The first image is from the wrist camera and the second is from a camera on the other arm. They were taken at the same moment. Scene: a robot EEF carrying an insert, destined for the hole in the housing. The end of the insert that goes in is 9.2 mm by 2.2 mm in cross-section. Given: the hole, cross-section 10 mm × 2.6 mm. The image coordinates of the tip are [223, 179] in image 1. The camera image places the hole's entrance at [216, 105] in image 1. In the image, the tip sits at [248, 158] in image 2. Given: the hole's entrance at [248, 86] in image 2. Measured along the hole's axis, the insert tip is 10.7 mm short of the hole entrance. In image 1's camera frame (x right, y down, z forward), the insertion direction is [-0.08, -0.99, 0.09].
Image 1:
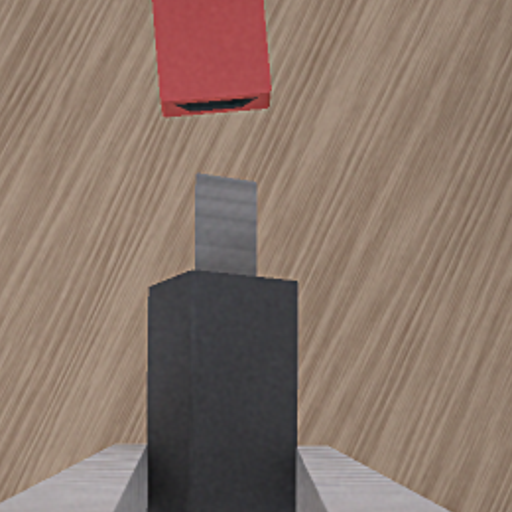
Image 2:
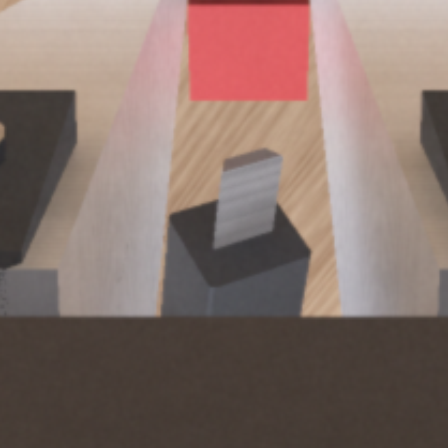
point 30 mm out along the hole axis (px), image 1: [235, 325]
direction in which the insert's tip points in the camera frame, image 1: [0.01, -1.00, 0.07]

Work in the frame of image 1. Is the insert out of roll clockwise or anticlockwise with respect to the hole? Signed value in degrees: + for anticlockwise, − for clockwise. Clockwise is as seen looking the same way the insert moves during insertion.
-27

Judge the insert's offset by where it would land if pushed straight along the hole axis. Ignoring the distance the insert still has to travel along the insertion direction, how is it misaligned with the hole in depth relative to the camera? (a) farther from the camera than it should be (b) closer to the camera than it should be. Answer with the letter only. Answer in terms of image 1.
b
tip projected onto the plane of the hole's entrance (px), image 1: [216, 100]
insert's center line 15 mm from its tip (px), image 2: [238, 239]
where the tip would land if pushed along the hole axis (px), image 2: [248, 94]

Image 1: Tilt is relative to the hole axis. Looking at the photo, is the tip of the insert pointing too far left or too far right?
It's pointing too far right.

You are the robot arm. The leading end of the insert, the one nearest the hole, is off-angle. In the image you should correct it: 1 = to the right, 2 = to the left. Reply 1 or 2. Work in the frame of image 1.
2

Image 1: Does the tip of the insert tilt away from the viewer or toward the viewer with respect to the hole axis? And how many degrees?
1° toward

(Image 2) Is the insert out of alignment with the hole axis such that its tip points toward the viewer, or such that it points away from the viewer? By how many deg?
1° toward
